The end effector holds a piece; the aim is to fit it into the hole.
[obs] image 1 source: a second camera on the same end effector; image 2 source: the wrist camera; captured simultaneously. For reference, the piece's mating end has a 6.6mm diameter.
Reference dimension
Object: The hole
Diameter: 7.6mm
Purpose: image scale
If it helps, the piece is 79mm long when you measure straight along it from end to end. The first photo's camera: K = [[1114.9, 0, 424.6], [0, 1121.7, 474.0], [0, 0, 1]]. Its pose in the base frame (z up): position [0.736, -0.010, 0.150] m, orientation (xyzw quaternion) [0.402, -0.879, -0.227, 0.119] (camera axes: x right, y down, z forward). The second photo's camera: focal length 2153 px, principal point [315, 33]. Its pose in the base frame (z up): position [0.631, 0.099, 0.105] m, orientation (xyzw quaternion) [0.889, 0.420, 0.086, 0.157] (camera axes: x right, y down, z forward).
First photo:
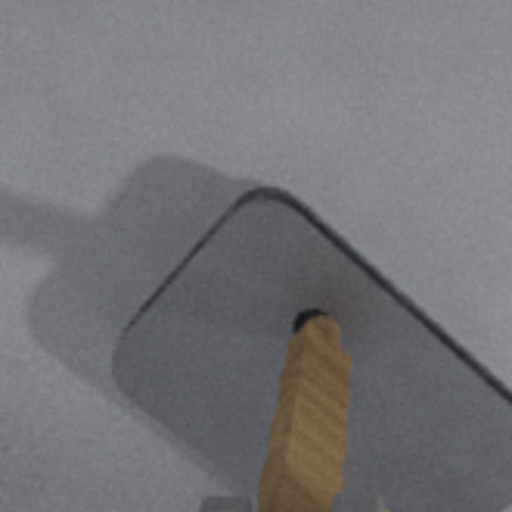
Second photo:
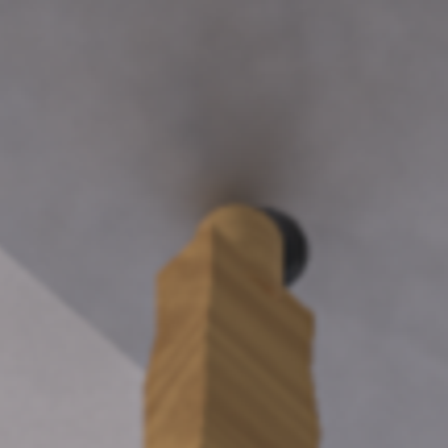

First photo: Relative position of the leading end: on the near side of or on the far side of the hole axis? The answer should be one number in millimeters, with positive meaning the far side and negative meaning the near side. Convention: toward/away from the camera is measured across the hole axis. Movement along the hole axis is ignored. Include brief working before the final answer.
The first photo: leading end at [322, 332], hole at [313, 328]
The second photo: leading end at [237, 243], hole at [258, 252]
Let g be the gap along the axis, d the offset away from the first photo's camera, and s the offset to the right in the first photo
s ≈ 1.7 mm
In the first photo it looks 0.5 mm out along the axis: 0.38 g + 0.92 d - 0.01 s = 0.5
In the second photo it looks -0.6 mm out along the axis: 0.45 g - 0.88 d - 0.17 s = -0.6
Solving: g = 0.2 mm, d = 0.5 mm
=> +0.5

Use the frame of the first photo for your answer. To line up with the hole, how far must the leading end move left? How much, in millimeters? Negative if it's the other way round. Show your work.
Leading end at [322, 332], hole at [313, 328]
Gap along the axis ≈ 0.2 mm
Pushed straight in, it lands at [322, 331]
Its miss has a component of 9.4 px right
Scale that way ≈ 5.5 px/mm
Offset = 9.4 / 5.5 = 1.7 mm
=> +1.7

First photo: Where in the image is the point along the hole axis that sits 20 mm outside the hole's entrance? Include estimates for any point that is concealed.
[306, 374]

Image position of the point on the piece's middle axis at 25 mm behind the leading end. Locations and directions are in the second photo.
[232, 416]

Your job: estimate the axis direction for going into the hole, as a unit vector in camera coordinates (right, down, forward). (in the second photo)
[-0.02, -0.35, 0.94]

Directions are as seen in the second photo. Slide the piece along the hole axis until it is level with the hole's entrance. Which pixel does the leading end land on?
[237, 242]

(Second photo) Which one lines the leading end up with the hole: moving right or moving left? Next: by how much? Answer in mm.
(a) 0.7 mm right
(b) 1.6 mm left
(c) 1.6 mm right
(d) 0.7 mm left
c

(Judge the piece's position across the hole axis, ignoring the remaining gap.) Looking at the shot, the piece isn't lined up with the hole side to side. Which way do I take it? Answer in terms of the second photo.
Right

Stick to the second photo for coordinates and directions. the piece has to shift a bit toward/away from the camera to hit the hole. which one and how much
away, 0.7 mm
